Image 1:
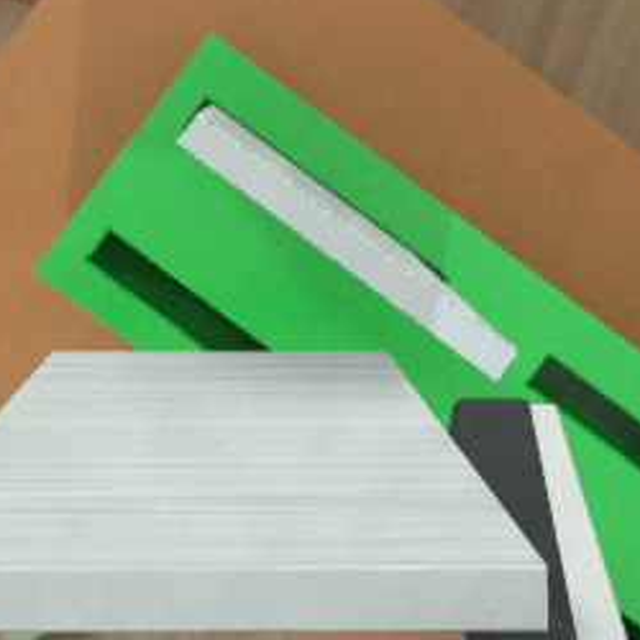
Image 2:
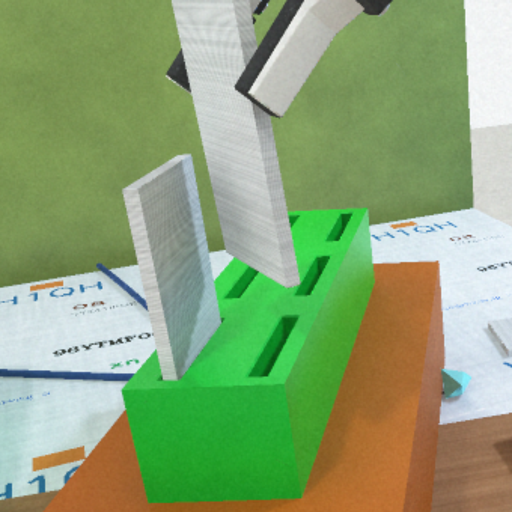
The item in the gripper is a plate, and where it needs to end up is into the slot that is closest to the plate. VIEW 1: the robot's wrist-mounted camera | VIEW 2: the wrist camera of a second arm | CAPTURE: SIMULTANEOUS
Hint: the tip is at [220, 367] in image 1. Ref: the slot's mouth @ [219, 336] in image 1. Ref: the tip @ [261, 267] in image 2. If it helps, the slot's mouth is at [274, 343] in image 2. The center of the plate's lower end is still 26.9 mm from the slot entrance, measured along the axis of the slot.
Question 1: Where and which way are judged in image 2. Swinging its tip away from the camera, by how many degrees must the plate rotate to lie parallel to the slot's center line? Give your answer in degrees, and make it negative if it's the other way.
-1
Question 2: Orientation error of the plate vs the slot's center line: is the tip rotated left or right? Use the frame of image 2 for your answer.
right
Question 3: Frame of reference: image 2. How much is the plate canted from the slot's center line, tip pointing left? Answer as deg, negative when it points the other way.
-2
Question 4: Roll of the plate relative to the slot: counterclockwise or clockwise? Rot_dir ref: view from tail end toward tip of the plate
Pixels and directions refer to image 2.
counterclockwise
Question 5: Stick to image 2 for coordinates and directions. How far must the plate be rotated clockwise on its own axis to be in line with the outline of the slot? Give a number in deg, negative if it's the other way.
36
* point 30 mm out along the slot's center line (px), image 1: [217, 375]
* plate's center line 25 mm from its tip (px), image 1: [217, 399]
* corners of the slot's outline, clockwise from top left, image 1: [109, 230], [352, 412], [330, 442], [86, 260]
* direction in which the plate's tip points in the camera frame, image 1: [-0.02, 0.09, 1.00]
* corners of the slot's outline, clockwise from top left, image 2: [281, 315], [298, 315], [266, 375], [246, 376]
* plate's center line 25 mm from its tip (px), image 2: [246, 192]
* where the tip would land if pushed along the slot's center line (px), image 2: [272, 343]
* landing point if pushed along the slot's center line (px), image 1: [221, 332]
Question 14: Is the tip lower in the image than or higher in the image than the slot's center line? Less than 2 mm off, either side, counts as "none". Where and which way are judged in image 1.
none
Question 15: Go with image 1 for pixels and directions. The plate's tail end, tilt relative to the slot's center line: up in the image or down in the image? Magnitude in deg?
3° up
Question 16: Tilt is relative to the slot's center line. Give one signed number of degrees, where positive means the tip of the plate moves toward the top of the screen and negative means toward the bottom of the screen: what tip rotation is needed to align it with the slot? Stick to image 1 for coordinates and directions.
3
